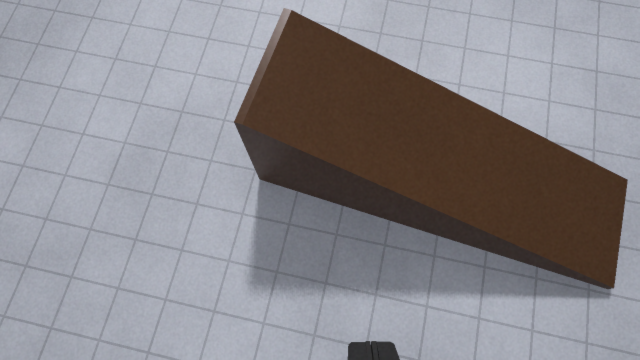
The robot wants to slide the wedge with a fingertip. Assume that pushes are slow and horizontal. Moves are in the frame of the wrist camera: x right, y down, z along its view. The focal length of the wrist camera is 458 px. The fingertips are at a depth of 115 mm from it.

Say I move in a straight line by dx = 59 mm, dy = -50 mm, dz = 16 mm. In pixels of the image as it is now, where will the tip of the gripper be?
[571, 151]

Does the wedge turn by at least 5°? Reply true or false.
true
